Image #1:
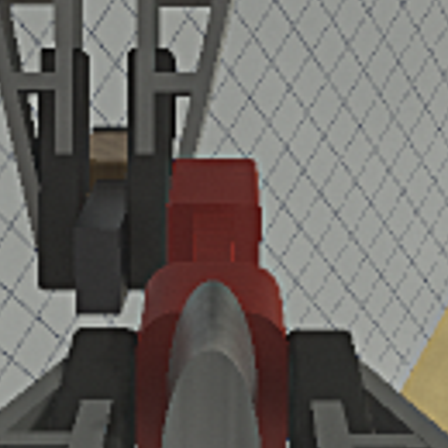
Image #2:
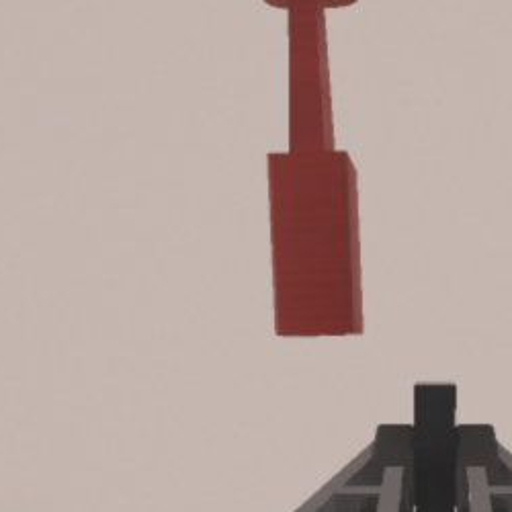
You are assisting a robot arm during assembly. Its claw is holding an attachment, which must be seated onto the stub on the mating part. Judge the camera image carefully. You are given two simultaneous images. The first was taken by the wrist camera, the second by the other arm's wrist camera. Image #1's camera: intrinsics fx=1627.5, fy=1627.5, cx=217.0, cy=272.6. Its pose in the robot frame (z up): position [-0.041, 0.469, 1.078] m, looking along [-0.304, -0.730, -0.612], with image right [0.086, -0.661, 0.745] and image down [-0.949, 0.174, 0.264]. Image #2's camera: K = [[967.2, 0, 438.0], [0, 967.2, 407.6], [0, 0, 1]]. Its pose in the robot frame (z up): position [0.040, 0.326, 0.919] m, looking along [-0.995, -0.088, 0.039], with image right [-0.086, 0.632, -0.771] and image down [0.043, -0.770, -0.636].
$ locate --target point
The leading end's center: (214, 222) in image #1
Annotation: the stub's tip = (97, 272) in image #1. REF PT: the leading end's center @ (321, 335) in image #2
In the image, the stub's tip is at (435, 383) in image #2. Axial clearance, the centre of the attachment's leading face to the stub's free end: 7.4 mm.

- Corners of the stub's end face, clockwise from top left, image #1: (73, 228), (119, 228), (120, 315), (75, 315)
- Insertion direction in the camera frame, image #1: [0.04, -0.29, 0.96]
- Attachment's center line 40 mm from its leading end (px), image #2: (309, 56)
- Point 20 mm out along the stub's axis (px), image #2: (435, 254)
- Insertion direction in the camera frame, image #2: [0.00, 1.00, 0.06]
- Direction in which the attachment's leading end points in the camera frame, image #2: [0.04, 1.00, 0.06]
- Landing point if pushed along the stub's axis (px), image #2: (322, 385)
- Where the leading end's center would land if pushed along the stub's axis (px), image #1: (216, 208)
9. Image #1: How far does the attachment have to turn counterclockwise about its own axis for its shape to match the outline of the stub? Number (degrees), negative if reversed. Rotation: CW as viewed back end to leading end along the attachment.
0
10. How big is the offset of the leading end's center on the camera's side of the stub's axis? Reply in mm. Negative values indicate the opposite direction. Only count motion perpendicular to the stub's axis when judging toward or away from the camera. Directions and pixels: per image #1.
13.4
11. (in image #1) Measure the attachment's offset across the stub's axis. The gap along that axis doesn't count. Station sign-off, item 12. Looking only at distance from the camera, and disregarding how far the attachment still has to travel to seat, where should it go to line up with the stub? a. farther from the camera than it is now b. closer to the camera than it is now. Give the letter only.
a
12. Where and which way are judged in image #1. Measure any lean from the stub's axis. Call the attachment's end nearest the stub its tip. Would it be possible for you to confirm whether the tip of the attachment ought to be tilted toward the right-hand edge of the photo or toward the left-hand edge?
It ought to be tilted toward the right-hand edge.
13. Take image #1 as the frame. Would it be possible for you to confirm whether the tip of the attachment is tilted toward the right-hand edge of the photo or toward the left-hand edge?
It is tilted toward the left-hand edge.
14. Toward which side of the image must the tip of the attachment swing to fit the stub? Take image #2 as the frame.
Left
